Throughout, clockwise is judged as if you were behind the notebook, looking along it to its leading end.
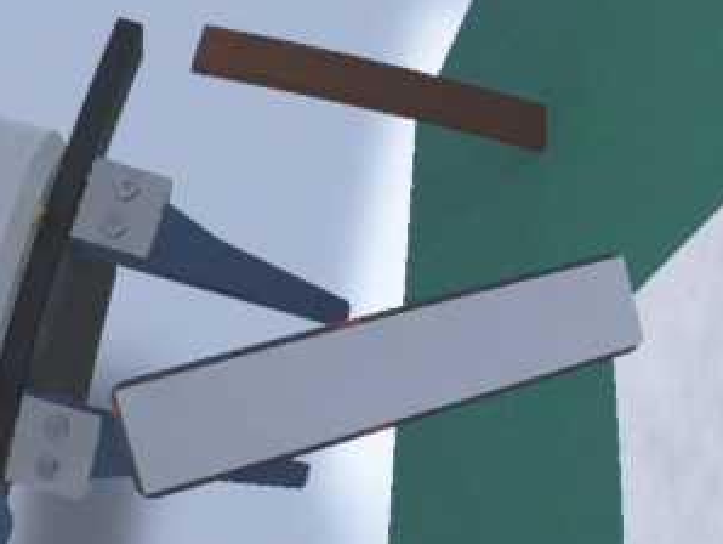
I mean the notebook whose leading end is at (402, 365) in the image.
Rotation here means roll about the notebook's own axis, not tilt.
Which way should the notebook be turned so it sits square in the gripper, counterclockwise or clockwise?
Counterclockwise
